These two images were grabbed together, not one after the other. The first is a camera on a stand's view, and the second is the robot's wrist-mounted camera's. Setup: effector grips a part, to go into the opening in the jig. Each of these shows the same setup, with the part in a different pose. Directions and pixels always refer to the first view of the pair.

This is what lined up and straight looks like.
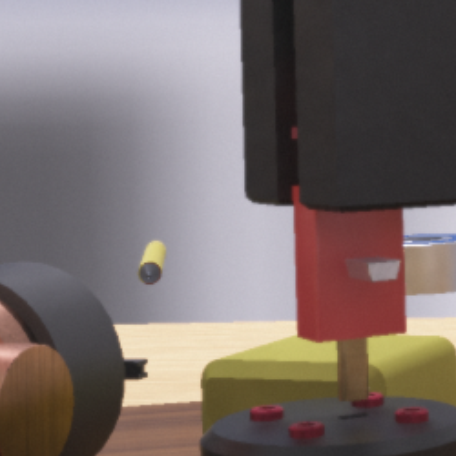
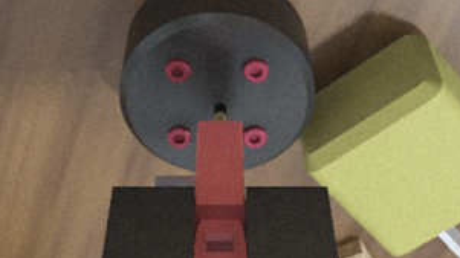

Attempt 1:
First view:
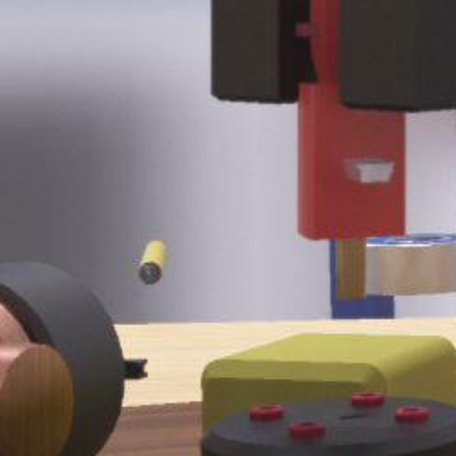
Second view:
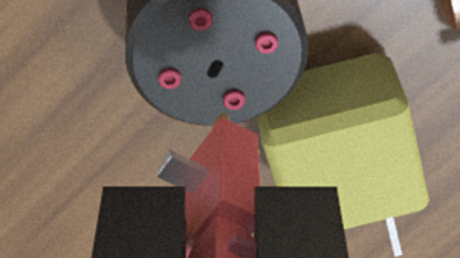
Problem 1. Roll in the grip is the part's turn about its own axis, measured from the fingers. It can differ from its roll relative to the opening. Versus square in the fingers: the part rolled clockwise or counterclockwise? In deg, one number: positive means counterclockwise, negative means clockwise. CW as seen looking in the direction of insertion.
-31.8

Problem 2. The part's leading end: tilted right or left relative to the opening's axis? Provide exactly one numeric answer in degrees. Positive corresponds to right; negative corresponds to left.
-1.7

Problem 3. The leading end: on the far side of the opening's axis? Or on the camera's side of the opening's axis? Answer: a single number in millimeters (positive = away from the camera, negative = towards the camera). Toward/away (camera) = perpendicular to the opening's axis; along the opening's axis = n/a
0.0

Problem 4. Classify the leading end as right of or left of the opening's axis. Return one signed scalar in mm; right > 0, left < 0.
0.0

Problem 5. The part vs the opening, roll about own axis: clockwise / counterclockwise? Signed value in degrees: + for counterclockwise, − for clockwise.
-7.1

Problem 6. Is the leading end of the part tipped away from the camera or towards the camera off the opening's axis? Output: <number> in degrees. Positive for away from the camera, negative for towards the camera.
+3.9

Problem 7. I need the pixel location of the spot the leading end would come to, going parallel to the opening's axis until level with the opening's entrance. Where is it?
(354, 416)

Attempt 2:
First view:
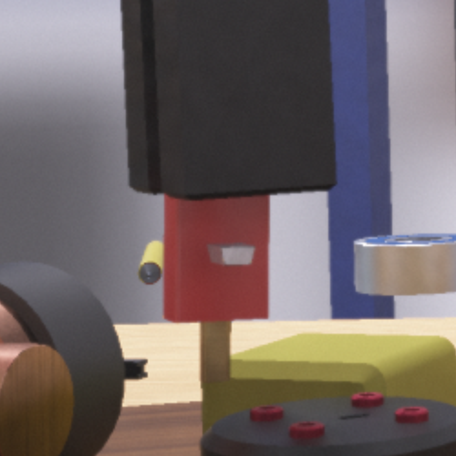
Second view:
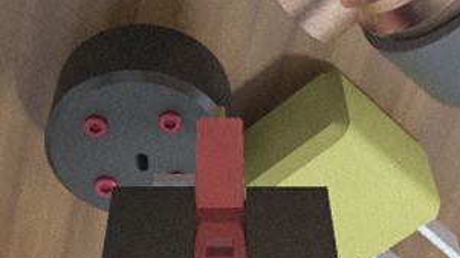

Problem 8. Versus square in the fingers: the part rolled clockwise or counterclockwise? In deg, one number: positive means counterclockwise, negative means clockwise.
0.0

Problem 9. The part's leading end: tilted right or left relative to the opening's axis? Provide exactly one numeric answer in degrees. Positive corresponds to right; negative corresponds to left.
-2.1

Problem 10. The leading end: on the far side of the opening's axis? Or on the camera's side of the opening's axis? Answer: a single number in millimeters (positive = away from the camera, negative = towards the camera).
+9.7

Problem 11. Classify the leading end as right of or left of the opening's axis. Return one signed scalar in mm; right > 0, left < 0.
-18.2

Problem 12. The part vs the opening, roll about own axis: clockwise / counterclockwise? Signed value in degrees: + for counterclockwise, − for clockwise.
-4.1

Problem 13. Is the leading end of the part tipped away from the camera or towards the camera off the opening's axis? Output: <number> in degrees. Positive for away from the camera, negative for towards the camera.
-0.8

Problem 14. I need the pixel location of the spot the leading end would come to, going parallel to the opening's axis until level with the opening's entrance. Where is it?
(215, 411)

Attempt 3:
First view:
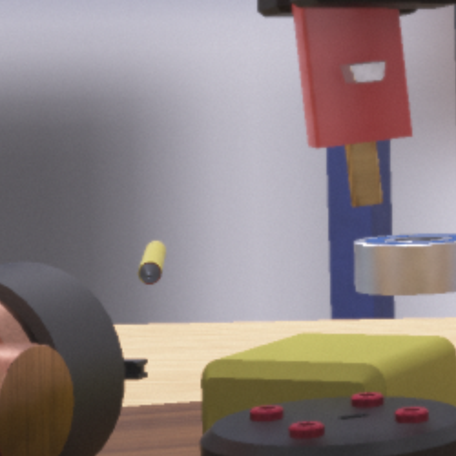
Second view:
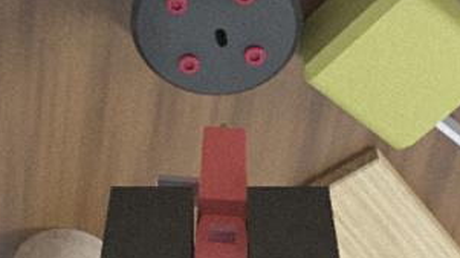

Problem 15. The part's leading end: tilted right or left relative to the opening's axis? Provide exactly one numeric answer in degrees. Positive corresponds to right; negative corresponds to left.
+4.7

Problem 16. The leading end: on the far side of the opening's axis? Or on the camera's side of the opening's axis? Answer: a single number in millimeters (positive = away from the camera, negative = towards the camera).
+1.3

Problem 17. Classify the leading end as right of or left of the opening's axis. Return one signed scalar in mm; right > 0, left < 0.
+2.5

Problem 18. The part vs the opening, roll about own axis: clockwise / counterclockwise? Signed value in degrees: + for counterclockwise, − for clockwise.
-12.9

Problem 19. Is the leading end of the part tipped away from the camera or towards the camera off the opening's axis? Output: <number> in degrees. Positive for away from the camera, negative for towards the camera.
+2.5

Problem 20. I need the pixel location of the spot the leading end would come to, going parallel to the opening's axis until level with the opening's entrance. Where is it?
(373, 413)
